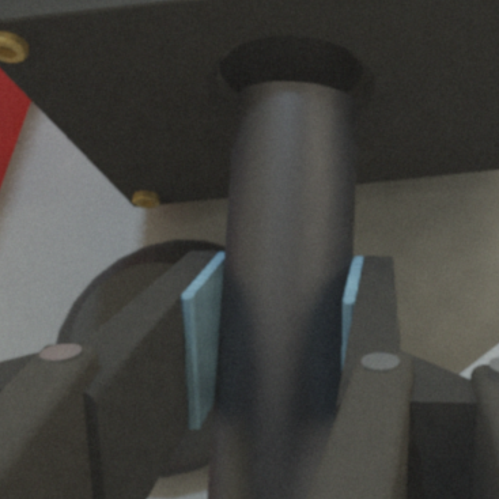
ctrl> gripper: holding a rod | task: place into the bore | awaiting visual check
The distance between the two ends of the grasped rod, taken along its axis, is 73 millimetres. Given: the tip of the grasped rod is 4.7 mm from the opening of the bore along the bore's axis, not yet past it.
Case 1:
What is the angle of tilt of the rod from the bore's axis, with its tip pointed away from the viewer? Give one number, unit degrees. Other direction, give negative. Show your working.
If it were straight, the rod would be seen about 56° from end-on
It's seen about 71° from end-on
Its back end leans 71 - 56 = 15° away from the viewer, so its tip points toward the viewer
So: -15
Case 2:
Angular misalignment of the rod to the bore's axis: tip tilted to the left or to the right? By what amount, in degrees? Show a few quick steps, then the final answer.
Tip at (298, 104)
50 mm back along its center line: (283, 366)
If it were straight, that would be at (304, 357)
The difference has a component of 21.9 px to the left
At about 5.82 px/mm, that's 21.9 / 5.82 = 3.8 mm
Its back end leans asin(3.8 / 50) = 4° that way, so its tip points to the right
So: 4° right
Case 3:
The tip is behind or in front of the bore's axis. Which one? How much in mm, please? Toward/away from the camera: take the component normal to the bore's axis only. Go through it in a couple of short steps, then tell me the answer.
Tip at (298, 104), bore at (292, 89)
Gap along the axis ≈ 4.7 mm
Pushed straight in, it lands at (297, 84)
Its miss has a component of 5.7 px toward the viewer
Scale that way ≈ 2.98 px/mm
Offset = 5.7 / 2.98 = 1.9 mm
So: 1.9 mm in front
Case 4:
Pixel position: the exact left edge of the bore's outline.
(217, 89)
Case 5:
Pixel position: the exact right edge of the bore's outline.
(365, 90)
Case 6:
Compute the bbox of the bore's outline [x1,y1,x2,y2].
[217, 42, 365, 129]
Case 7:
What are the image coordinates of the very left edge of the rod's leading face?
(235, 99)
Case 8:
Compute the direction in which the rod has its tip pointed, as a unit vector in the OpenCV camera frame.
[0.03, -0.99, 0.17]
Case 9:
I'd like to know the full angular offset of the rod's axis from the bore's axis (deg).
16
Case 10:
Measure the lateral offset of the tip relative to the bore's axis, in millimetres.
2.2
